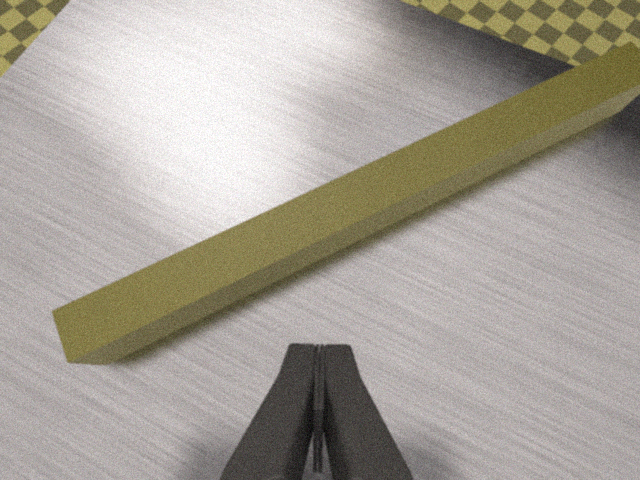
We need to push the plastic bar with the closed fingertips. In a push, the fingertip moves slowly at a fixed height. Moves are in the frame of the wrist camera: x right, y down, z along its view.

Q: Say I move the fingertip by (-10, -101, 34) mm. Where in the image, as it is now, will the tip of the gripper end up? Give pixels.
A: (297, 116)

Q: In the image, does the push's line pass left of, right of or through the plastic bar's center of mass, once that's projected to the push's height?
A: Left of it

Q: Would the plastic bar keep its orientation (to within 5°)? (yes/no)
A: no
